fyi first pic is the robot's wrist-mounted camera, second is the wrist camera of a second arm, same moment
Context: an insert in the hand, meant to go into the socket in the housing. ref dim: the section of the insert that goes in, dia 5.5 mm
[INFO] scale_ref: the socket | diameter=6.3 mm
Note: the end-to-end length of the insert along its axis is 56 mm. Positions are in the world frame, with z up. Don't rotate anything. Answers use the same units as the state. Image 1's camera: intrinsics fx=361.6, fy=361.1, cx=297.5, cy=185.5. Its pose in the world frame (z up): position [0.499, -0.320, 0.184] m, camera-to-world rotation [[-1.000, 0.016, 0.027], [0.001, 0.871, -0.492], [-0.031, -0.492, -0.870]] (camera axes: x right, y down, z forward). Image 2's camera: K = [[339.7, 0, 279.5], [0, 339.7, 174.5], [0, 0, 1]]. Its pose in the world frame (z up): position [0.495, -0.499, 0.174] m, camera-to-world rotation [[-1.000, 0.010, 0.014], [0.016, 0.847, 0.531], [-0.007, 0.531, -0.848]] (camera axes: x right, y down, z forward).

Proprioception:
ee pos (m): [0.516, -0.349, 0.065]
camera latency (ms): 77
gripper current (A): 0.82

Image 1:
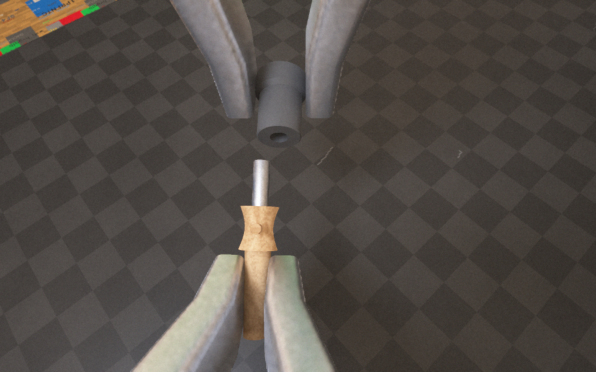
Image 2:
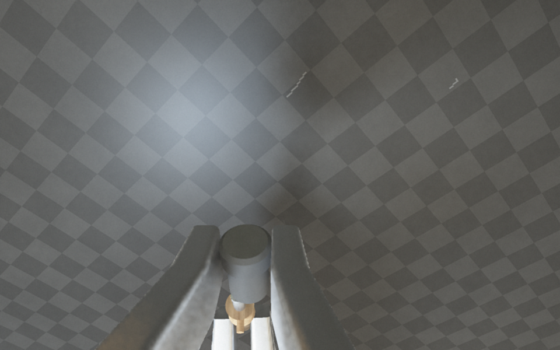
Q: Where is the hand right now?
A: [0.516, -0.349, 0.065]
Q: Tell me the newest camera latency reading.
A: 77 ms
